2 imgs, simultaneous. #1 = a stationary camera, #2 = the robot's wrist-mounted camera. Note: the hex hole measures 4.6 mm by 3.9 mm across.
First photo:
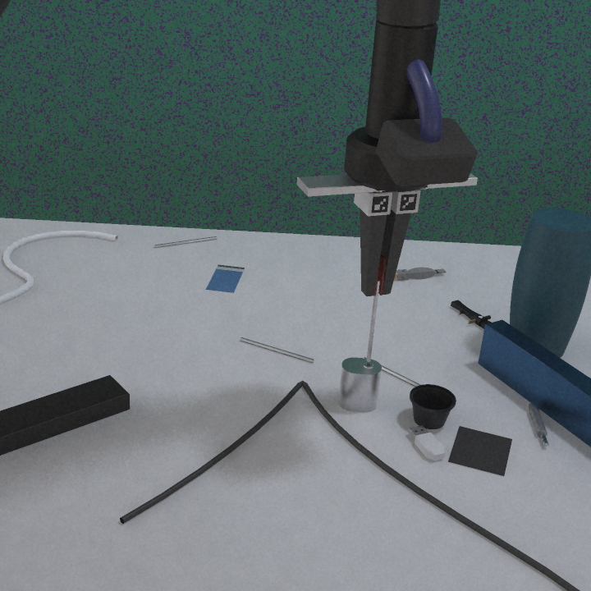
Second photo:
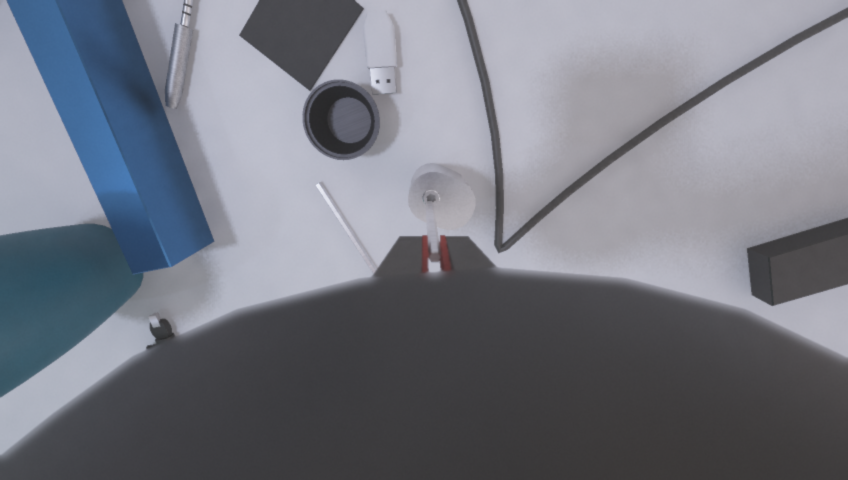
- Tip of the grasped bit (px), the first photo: (368, 360)
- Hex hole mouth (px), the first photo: (368, 365)
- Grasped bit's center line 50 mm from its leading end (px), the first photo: (375, 304)
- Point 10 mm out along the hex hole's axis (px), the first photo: (369, 354)
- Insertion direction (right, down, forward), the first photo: [-0.06, 0.88, 0.47]
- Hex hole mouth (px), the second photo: (431, 198)
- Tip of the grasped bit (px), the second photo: (429, 204)
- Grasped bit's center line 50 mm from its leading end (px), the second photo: (432, 235)
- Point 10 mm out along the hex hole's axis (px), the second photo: (431, 203)
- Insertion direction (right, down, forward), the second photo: [0.00, -0.30, 0.95]
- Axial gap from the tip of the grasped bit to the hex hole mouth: 2.3 mm
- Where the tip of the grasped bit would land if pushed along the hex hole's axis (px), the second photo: (429, 203)
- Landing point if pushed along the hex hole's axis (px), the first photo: (368, 363)
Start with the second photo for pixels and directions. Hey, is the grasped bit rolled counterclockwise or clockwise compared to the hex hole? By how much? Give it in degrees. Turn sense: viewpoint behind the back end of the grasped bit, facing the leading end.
Hard to tell from this view: probably between 2° clockwise and 28° counterclockwise. I'd look again from closer, or from another side.
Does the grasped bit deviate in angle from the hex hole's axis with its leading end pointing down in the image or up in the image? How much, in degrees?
Down, 1°
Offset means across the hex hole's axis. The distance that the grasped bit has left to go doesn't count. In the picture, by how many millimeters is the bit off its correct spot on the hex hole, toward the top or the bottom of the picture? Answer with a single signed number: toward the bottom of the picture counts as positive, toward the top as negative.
+2.3 mm
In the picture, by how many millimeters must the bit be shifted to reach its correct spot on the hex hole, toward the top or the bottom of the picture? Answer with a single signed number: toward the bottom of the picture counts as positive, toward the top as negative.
-2.3 mm
